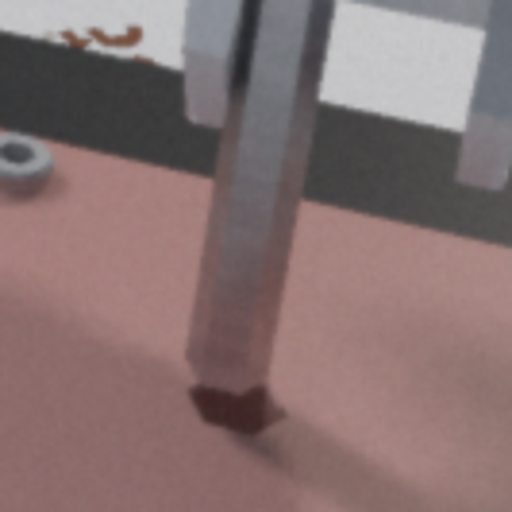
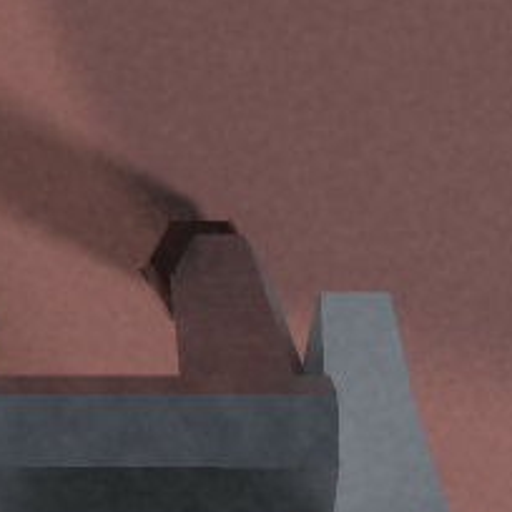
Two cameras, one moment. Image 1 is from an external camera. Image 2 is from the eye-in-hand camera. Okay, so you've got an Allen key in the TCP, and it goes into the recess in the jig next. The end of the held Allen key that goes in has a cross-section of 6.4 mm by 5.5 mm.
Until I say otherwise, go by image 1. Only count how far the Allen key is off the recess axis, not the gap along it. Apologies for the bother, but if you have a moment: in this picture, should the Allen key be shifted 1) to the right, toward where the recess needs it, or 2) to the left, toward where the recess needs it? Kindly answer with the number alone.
1
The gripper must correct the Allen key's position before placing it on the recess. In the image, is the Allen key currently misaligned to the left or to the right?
To the left
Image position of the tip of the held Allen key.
[225, 371]
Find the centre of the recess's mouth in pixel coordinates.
[236, 402]
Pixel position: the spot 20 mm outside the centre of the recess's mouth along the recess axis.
[273, 192]
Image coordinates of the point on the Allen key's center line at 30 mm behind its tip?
[282, 46]
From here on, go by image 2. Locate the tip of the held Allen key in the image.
[220, 276]
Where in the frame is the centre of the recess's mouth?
[199, 269]
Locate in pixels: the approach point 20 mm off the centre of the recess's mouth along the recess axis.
[212, 339]
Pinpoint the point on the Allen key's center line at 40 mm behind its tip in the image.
[261, 458]
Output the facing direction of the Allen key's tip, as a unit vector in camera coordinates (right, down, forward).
[0.00, -0.31, 0.95]
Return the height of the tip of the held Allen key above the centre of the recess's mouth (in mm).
2.7 mm
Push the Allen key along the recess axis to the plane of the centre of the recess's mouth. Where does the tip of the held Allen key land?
[218, 268]
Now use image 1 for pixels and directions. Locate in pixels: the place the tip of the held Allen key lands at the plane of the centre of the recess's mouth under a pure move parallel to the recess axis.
[220, 399]
